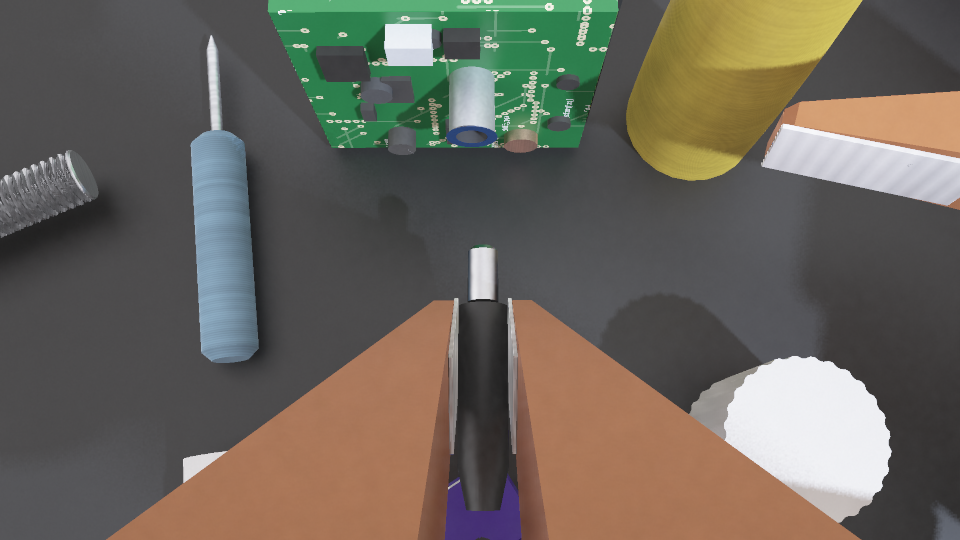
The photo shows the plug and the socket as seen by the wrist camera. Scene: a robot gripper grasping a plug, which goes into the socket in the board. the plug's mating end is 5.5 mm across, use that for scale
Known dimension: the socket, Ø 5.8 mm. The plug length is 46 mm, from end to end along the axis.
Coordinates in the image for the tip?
(482, 247)
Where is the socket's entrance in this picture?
(471, 136)
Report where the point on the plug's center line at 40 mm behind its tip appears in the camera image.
(483, 474)
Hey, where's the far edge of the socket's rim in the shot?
(471, 143)
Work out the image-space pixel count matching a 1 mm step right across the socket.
5.4
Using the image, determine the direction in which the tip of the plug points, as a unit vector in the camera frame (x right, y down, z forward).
[0.00, -0.97, 0.24]
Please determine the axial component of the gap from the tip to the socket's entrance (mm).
20.4 mm
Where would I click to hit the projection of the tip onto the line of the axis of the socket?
(471, 242)
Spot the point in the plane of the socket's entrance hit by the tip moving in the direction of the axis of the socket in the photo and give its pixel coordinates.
(482, 143)
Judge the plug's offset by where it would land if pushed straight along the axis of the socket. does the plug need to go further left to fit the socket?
yes
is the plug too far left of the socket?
no
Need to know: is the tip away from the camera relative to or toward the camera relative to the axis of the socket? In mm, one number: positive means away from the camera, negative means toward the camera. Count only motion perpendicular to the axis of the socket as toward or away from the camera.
2.9
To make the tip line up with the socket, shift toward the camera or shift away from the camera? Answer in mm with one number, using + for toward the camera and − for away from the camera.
2.9
